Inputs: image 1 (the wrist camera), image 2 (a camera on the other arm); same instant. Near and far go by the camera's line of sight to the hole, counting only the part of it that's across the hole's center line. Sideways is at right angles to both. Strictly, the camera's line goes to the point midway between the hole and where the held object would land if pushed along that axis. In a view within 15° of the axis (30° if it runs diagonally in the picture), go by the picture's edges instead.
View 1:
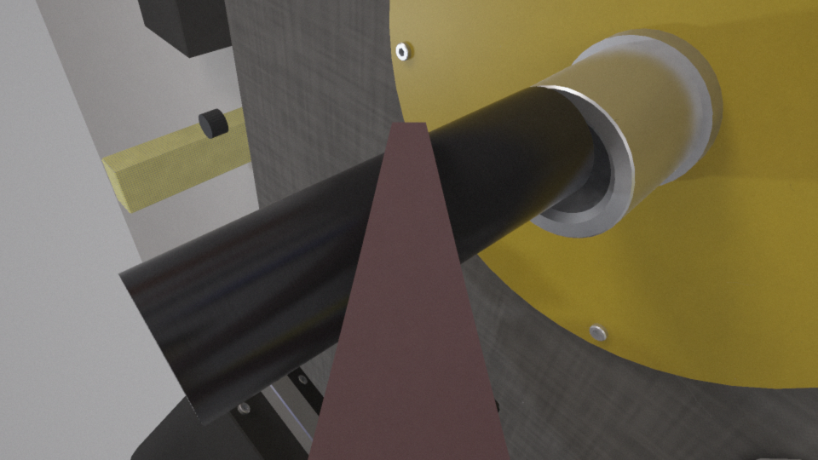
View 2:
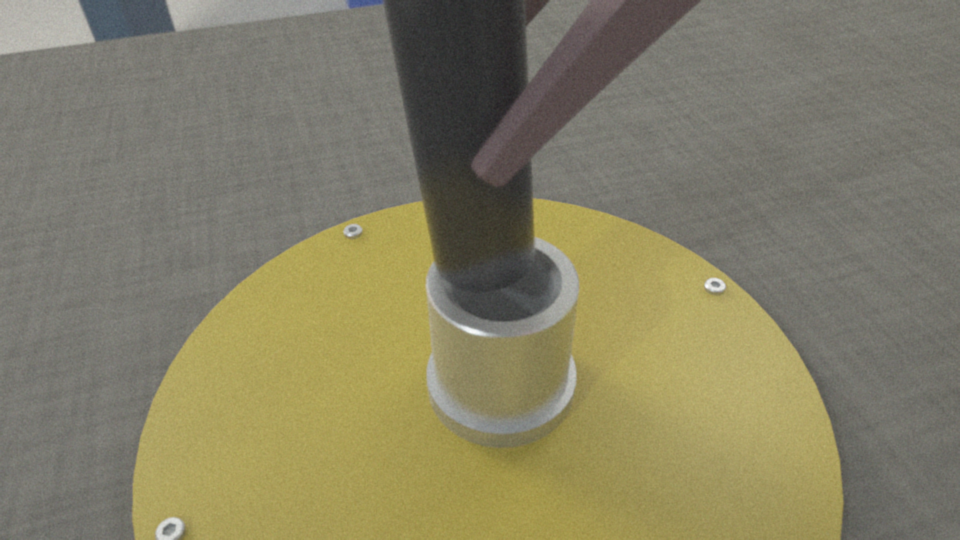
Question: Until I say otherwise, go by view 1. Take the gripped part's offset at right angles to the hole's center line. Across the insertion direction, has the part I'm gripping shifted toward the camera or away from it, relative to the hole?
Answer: It has shifted toward the camera.
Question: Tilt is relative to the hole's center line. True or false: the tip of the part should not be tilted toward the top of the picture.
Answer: False
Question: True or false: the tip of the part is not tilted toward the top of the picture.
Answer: True
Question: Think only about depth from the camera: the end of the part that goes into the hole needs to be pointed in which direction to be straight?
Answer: Away from the camera
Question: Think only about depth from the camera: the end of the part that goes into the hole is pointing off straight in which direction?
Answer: Toward the camera
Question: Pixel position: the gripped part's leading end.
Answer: (544, 143)
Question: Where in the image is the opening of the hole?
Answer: (554, 166)
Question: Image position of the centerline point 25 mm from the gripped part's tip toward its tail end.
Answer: (456, 190)
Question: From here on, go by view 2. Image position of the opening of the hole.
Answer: (502, 278)
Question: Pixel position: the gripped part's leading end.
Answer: (484, 253)
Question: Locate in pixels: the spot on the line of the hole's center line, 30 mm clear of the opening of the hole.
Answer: (503, 170)
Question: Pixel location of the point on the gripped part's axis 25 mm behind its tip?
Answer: (474, 169)
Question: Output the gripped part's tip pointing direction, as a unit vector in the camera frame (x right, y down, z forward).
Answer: [0.09, 0.69, 0.72]
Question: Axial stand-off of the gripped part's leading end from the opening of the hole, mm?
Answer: 3.2 mm
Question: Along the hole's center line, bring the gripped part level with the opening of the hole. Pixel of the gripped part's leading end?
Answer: (484, 263)
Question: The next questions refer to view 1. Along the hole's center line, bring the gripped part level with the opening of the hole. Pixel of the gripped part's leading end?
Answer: (552, 137)
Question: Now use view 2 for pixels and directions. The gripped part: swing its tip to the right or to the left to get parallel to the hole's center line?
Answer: left
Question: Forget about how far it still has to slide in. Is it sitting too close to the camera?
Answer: No
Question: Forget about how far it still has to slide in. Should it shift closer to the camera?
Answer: Yes
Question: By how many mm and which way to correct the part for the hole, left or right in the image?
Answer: 4.2 mm right
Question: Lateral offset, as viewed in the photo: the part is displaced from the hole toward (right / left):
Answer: Left
